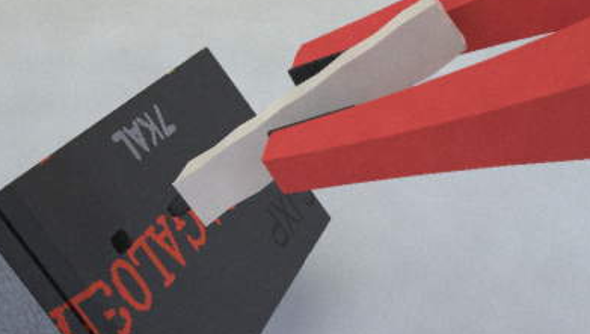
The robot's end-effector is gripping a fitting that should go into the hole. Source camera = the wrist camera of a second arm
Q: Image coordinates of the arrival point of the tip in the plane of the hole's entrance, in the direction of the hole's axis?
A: (125, 240)
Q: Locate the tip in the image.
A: (171, 210)
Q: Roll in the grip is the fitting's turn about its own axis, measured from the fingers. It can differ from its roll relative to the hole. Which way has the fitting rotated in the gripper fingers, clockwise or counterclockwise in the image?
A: Clockwise
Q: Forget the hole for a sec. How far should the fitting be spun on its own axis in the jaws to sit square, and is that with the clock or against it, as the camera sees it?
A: 14.9 degrees against the clock
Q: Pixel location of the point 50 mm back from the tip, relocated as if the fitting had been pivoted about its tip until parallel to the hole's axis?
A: (421, 51)
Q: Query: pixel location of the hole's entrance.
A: (121, 241)
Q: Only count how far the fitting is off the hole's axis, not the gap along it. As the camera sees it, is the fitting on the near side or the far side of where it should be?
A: the far side
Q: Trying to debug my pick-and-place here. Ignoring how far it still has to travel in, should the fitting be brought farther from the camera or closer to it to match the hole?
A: Closer
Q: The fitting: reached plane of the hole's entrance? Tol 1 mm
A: No
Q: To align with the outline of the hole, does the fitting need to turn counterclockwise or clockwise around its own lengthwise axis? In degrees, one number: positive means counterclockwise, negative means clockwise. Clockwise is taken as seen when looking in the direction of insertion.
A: -2.9
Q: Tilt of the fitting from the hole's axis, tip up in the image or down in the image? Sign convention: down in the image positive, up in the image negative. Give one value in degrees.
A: 1.8
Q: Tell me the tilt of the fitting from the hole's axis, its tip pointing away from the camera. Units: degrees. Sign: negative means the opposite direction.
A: -10.9
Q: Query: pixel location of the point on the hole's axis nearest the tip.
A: (168, 212)
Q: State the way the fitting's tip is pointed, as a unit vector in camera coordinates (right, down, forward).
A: [-0.77, 0.54, 0.33]
